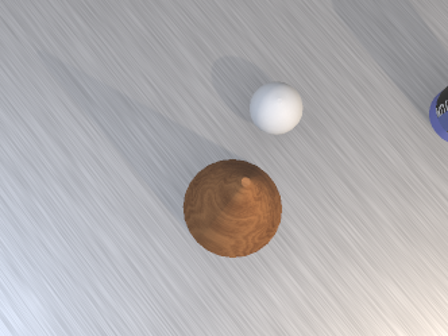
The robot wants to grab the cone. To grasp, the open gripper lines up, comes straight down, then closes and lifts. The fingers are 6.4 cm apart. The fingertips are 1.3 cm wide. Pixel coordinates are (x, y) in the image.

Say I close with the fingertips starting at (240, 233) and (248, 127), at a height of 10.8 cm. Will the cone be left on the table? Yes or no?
No
